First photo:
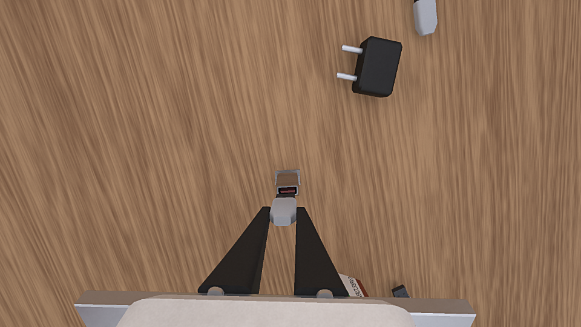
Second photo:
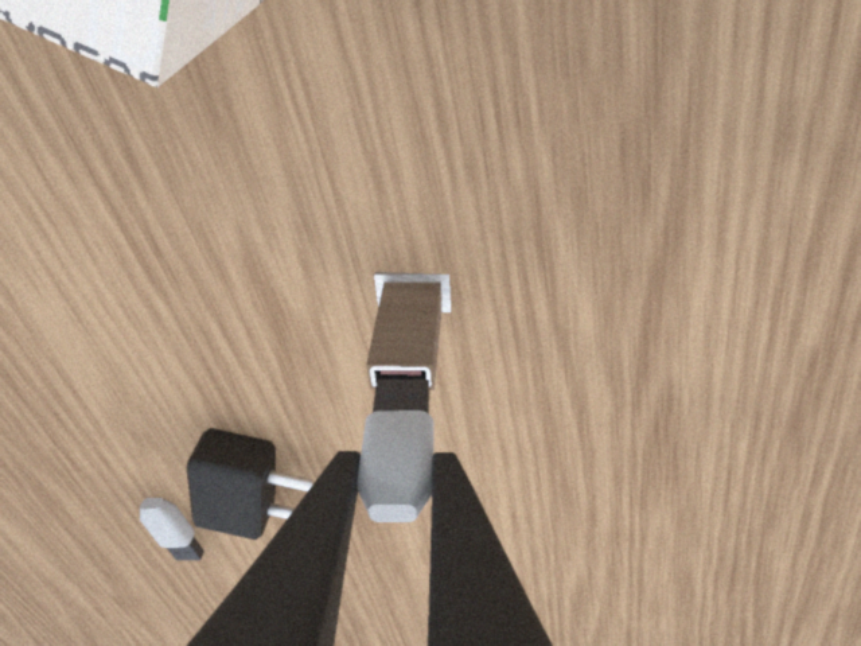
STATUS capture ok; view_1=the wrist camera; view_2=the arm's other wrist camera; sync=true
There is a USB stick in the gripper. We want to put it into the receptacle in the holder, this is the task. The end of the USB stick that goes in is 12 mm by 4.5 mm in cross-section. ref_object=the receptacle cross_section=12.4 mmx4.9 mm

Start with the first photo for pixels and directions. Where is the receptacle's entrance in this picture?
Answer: (287, 190)
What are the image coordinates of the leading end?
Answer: (285, 196)
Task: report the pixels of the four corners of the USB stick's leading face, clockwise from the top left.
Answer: (276, 193), (294, 193), (294, 199), (276, 200)
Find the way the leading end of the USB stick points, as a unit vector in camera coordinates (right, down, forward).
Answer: [0.02, -0.22, 0.98]
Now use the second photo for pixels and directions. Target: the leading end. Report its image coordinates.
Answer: (403, 386)
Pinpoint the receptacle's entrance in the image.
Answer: (400, 377)
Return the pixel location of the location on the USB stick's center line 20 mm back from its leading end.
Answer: (397, 452)
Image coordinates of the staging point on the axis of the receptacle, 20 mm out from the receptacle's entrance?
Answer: (391, 441)
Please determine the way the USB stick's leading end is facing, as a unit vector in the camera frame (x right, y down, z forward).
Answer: [0.03, -0.61, 0.79]
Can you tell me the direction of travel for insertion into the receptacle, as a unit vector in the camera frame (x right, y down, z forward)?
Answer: [0.08, -0.63, 0.78]
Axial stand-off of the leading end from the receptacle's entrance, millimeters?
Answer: 5.4 mm
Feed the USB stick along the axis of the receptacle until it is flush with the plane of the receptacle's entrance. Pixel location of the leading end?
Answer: (405, 370)
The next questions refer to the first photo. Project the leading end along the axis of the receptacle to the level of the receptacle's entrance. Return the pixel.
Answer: (285, 194)
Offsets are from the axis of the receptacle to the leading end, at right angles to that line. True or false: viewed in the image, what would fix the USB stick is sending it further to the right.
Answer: True
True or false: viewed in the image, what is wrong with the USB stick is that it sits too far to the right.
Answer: False
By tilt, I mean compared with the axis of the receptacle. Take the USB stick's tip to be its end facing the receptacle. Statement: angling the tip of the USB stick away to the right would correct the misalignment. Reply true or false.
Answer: false
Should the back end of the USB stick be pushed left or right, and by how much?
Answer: Right, 3°
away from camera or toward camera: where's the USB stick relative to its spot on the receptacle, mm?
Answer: away from camera, 2.4 mm
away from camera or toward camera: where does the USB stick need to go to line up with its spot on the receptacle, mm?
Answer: toward camera, 2.4 mm
